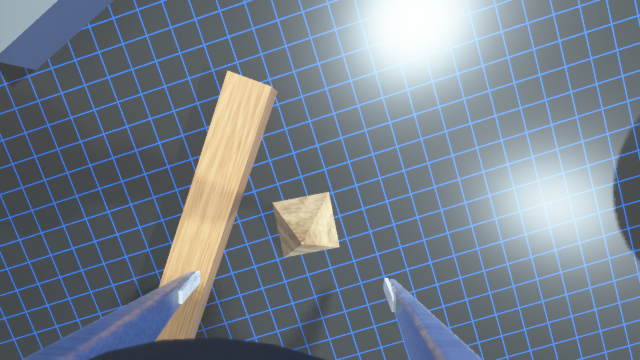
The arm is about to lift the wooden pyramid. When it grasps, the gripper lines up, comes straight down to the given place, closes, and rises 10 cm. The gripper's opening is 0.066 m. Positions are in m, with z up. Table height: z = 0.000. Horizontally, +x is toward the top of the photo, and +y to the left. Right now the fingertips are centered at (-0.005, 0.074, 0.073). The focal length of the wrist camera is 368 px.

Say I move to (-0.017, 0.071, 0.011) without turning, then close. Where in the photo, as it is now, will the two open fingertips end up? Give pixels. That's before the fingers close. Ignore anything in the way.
(246, 253) and (370, 258)

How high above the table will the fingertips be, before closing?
0.011 m

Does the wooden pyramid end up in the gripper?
No

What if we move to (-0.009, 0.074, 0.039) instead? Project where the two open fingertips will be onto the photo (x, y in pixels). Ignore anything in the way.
(225, 256) and (371, 261)
